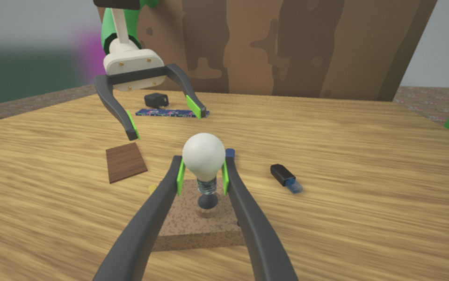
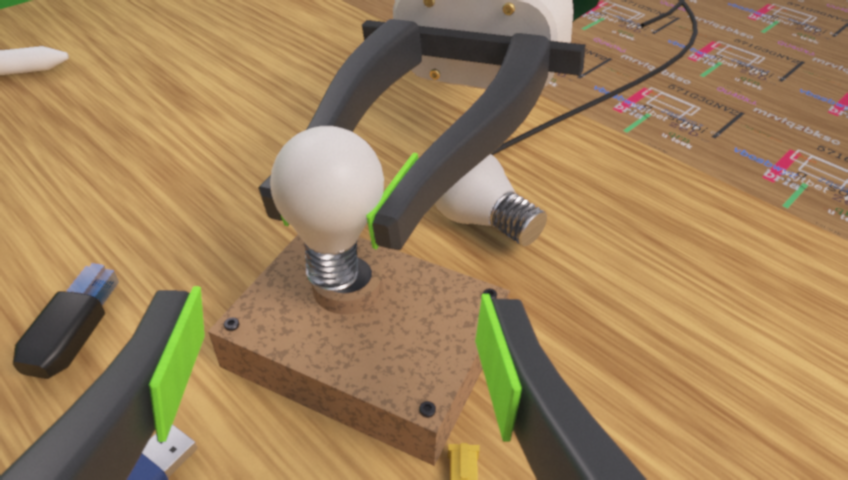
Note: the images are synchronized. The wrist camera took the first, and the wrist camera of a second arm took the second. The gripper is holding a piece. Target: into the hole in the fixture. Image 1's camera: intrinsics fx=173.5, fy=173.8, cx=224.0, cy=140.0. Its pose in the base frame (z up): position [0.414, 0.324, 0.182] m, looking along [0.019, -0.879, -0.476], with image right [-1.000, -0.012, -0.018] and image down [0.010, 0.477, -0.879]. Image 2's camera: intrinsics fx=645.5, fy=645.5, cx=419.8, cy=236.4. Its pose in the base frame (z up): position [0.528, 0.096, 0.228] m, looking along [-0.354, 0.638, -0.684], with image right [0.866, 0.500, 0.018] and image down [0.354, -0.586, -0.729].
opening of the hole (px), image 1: [207, 200]
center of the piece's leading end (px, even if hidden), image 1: [207, 188]
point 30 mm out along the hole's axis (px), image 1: [205, 173]
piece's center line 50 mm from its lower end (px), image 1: [202, 139]
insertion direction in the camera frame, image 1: [0.02, 0.88, 0.48]
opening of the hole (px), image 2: [346, 274]
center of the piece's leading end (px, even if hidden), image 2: [332, 274]
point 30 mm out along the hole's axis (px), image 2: [340, 208]
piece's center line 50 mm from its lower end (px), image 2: [325, 144]
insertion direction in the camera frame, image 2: [-0.02, 0.73, 0.68]
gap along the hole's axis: 7 mm
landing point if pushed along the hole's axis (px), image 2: [334, 289]
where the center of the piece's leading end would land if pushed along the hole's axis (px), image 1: [208, 194]
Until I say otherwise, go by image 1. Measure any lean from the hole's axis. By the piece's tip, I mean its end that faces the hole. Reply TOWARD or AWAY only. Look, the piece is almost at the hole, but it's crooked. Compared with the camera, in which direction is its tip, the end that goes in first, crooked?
AWAY
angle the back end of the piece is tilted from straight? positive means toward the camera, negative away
+3°
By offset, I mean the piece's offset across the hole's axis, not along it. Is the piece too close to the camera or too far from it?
Too far
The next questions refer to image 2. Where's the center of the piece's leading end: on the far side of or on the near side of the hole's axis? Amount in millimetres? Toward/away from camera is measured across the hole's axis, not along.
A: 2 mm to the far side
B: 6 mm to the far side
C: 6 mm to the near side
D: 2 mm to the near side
C
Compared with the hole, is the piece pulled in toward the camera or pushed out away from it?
Pulled in
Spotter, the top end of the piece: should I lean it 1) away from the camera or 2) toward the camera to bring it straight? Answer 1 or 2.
2
